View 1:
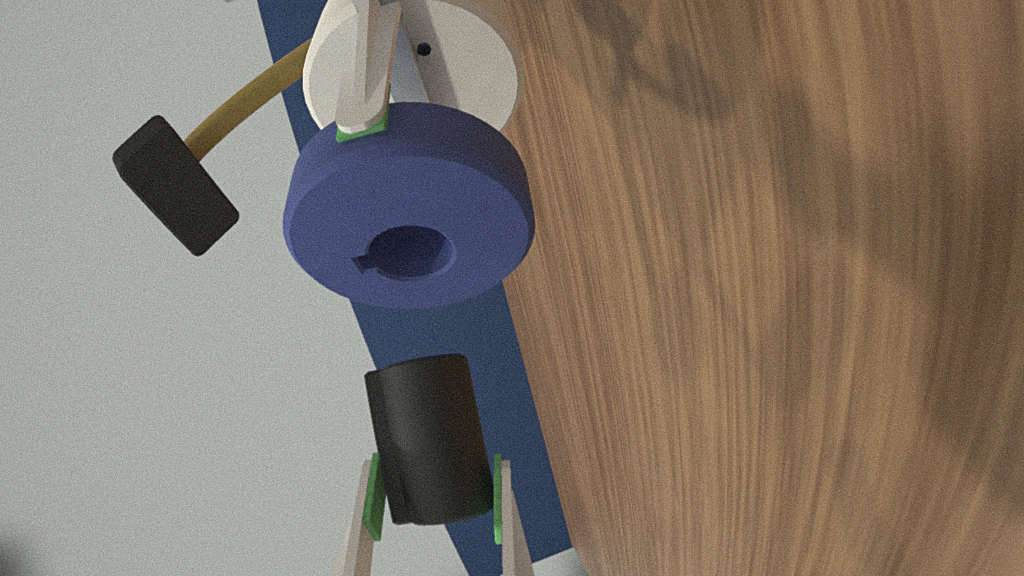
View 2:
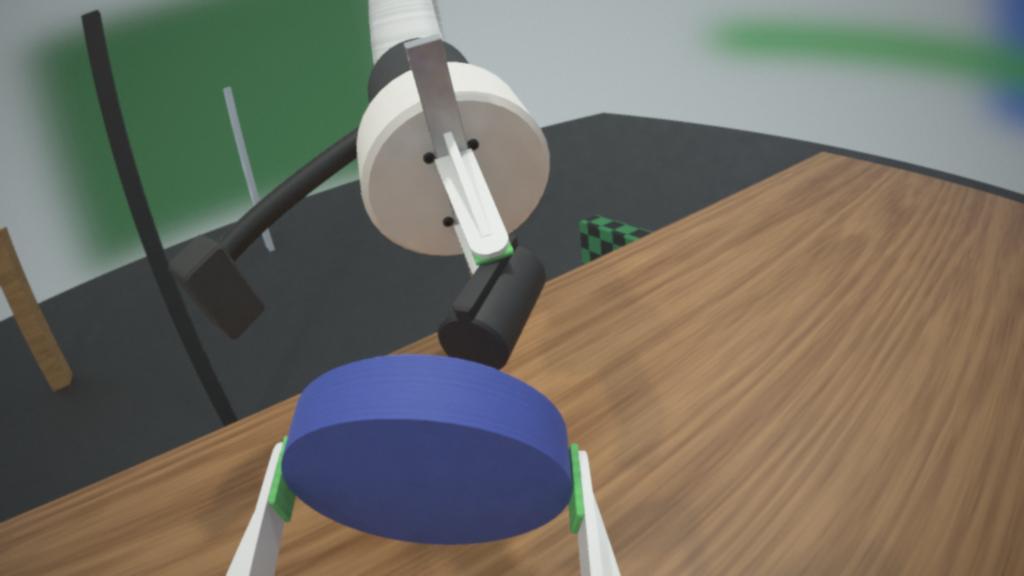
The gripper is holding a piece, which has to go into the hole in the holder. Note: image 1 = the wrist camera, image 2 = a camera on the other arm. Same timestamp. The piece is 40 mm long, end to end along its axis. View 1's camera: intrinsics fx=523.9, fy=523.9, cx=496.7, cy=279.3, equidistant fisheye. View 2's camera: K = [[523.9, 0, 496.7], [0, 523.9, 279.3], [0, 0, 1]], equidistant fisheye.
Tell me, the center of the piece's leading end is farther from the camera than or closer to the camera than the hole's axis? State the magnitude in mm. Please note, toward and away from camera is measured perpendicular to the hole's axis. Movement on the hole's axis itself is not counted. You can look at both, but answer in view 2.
0.7 mm farther

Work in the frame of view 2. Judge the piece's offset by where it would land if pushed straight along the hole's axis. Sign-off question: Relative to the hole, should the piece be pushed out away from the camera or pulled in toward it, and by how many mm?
In toward the camera, 0.7 mm
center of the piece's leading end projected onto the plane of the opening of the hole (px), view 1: [420, 265]
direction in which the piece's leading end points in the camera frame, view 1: [-0.20, -0.95, 0.24]
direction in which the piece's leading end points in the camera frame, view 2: [-0.35, 0.59, -0.73]
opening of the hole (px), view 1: [410, 255]
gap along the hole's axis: 30.5 mm
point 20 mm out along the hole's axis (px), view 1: [410, 317]
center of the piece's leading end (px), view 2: [471, 347]
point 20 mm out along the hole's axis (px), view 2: [450, 373]
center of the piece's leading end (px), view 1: [422, 362]

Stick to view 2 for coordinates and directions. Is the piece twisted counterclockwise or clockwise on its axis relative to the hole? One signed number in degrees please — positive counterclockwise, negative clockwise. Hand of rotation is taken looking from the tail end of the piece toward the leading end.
-10
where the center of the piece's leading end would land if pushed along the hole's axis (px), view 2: [467, 436]
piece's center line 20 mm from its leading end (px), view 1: [437, 439]
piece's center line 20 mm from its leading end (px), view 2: [495, 305]
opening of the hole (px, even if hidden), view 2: [446, 433]
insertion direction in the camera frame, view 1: [-0.09, -0.82, 0.56]

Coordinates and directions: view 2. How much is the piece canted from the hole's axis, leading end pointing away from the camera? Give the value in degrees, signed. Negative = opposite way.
-1
